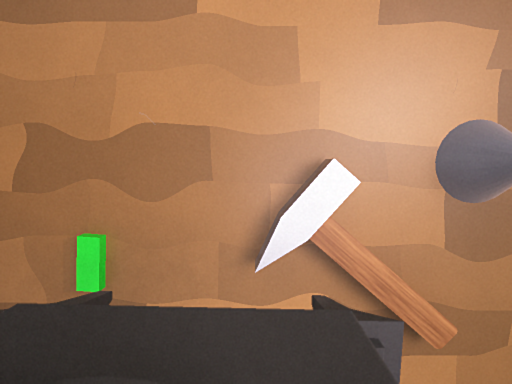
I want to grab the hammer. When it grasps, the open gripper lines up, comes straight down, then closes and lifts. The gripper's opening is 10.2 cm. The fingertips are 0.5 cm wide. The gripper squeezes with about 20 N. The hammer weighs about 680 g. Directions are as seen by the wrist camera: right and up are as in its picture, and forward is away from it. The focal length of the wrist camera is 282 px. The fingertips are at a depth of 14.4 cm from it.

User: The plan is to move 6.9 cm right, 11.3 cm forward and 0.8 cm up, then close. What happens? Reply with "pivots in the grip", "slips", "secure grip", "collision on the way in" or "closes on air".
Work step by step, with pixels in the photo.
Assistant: Open fingertips: (250, 240) and (362, 242)
Their height above the table: 1.1 cm
Way in: a finger hits the hammer at (367, 249).
Answer: collision on the way in
